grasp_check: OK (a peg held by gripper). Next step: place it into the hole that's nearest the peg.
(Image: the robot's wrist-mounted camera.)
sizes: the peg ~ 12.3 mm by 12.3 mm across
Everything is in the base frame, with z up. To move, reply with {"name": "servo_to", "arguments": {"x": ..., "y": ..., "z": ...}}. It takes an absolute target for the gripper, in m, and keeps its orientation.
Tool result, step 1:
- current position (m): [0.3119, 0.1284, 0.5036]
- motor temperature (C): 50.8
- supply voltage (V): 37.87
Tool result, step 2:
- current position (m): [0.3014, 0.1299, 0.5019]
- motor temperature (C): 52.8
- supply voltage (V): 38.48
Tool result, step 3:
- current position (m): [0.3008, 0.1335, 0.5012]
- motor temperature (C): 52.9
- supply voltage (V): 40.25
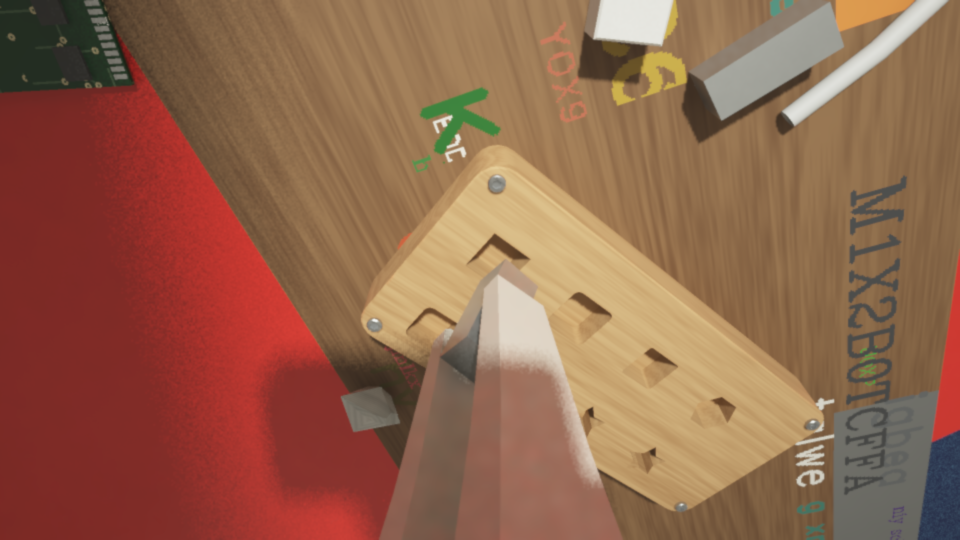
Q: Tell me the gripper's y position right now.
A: 0.1335 m
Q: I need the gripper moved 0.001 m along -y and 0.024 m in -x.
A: {"name": "servo_to", "arguments": {"x": 0.2768, "y": 0.1325, "z": 0.5012}}
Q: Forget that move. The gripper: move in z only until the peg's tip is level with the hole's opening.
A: {"name": "servo_to", "arguments": {"x": 0.3008, "y": 0.1335, "z": 0.4923}}
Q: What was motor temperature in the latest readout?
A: 52.9 C
